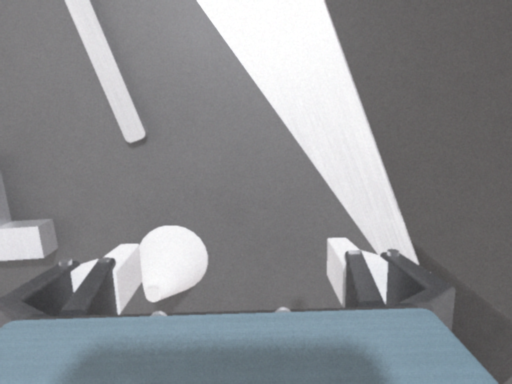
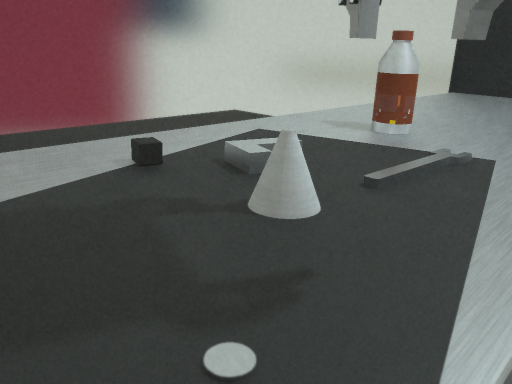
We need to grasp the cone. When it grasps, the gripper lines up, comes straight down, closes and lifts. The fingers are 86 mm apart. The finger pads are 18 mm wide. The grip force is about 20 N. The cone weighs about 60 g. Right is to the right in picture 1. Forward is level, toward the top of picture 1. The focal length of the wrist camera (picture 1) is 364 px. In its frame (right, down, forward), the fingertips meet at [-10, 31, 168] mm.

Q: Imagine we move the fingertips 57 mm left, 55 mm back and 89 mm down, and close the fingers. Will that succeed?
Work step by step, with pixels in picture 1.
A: Open fingertips: [103, 284] and [221, 281]
Their height above the table: 41 mm
Way in: clear.
The fingers overlap it by 21 mm from their tips.
Width at the pads: 26 mm
Once gripped, the pads press on it about 20° from head-on.
Weight: about 60 g
Center of mass: [167, 268], 2 mm horizontally from the middle of where it's gripped
The pads can hold that.
Answer: Yes.
